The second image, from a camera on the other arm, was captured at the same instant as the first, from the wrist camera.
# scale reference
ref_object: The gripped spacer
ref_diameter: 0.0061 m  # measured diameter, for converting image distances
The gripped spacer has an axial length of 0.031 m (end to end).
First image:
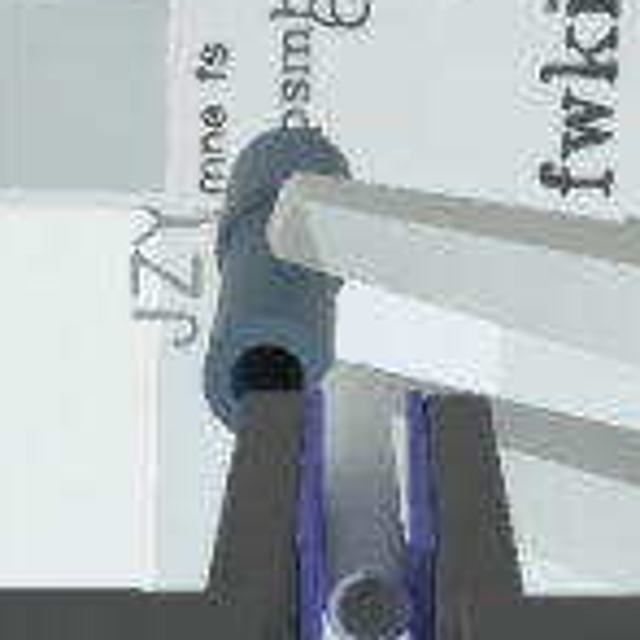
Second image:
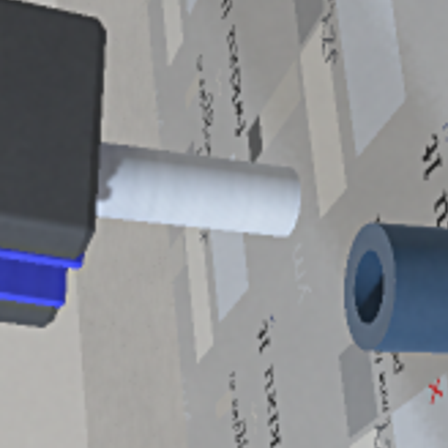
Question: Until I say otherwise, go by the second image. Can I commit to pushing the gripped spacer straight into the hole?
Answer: No. Swing the gripped spacer's rear end 2 degrees down in the image, pivoting on its tip. Shift the gripped spacer 7.3 mm down in the image and 5.3 mm farther from the camera. Then push it straight in.
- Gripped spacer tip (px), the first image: [353, 395]
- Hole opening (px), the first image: [268, 380]
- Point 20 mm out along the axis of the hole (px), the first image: [253, 499]
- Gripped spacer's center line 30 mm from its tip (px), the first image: [368, 599]
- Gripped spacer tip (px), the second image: [287, 202]
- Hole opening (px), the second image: [368, 287]
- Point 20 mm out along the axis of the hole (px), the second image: [164, 277]
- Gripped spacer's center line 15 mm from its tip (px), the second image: [120, 181]
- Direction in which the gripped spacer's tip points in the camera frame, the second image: [0.89, 0.04, 0.45]
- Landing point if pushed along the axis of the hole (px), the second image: [396, 210]
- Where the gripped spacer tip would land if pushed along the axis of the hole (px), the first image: [354, 338]
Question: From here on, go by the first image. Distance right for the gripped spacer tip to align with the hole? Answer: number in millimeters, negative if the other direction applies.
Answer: -7.8
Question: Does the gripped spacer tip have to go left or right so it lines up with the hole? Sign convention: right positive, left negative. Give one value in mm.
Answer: -7.8
